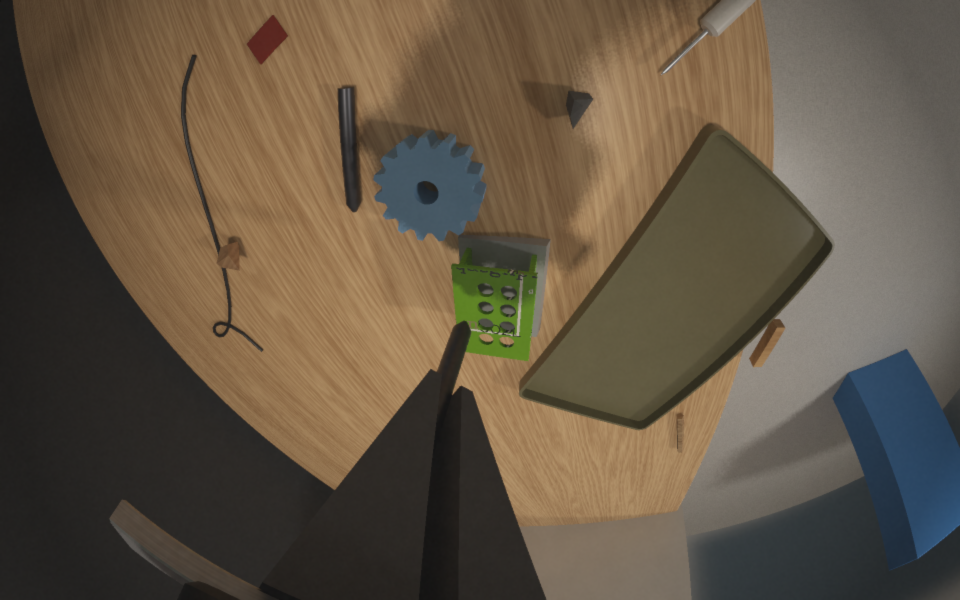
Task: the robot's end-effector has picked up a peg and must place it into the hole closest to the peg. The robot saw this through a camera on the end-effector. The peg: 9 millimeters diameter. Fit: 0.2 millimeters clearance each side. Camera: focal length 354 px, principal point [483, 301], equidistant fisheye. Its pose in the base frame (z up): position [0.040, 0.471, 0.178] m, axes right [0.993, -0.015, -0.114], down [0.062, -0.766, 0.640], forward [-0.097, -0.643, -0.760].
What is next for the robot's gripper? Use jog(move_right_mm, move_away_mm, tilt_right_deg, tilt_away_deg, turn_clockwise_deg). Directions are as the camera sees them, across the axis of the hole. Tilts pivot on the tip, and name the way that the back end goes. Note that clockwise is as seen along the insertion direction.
jog(4.2, 0.4, -1, 0, 0)
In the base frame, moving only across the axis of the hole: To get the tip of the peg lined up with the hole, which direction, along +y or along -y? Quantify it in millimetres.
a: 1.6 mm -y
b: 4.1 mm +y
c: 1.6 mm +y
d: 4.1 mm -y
a
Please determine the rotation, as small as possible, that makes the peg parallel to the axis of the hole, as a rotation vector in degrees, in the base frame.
[0, -1, 0]
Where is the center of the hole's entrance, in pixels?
[485, 290]
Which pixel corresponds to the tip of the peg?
[464, 323]
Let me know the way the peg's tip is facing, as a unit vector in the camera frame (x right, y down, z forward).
[0.20, -0.64, 0.75]
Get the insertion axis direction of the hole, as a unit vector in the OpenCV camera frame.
[0.21, -0.63, 0.75]
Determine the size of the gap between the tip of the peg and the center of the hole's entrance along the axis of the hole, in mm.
28.3
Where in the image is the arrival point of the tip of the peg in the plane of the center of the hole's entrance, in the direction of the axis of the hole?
[477, 287]
